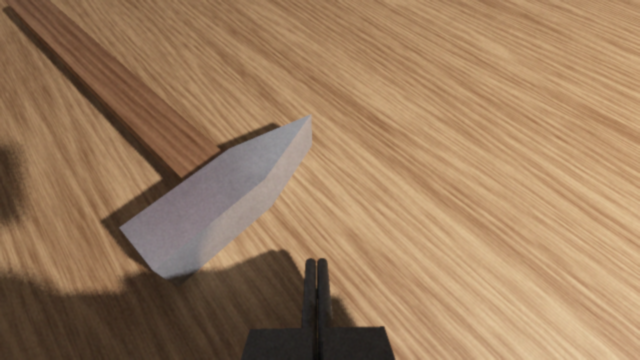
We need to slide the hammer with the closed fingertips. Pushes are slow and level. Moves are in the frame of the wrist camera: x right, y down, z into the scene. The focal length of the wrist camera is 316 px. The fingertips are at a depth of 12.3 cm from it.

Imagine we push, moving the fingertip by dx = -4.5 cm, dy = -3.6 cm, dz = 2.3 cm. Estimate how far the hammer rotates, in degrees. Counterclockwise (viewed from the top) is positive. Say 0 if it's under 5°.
0
